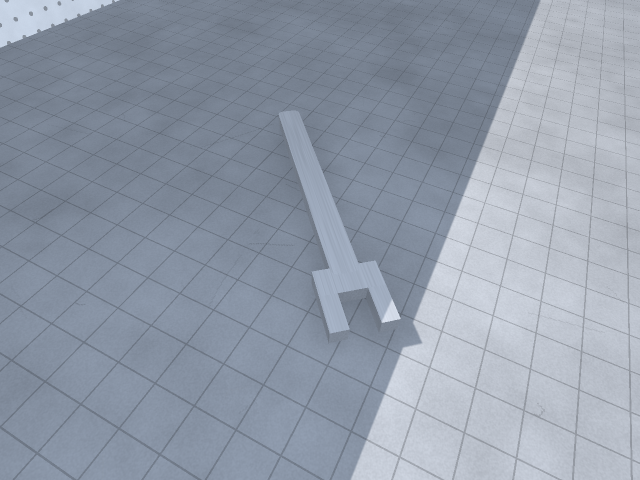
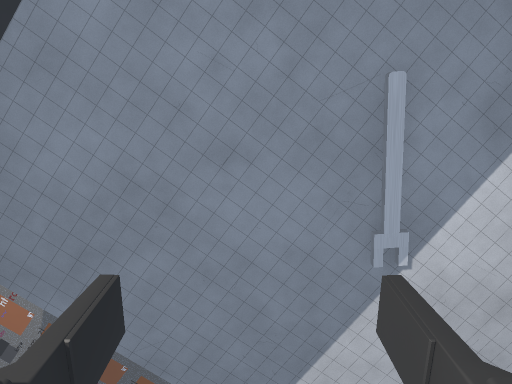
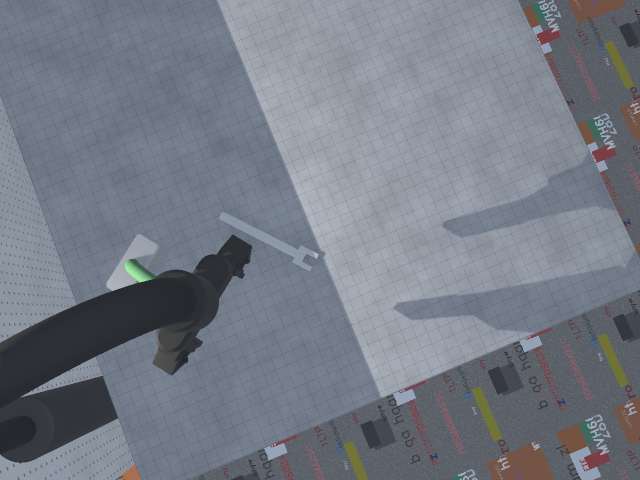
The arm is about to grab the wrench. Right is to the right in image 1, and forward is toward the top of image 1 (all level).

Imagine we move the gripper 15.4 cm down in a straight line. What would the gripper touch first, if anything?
Nothing
